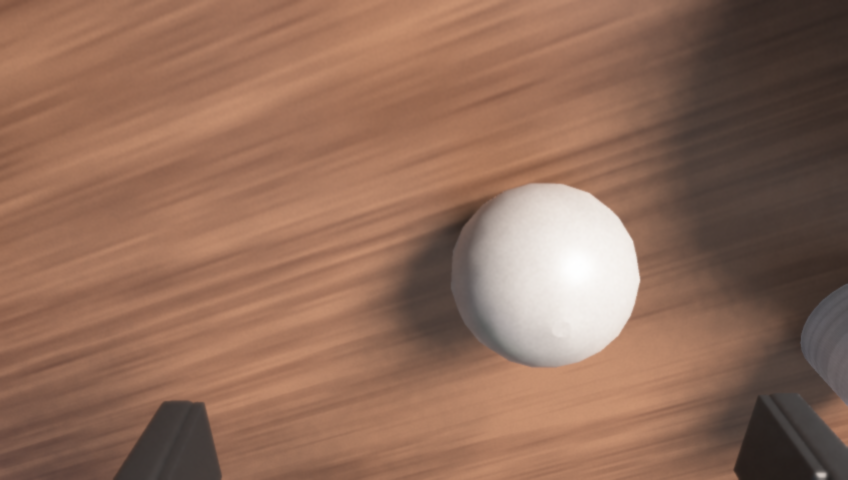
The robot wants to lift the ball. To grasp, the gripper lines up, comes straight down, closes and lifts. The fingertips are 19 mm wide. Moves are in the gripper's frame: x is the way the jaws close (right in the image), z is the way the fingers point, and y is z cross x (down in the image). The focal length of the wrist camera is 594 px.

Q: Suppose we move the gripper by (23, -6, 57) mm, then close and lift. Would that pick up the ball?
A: Yes.
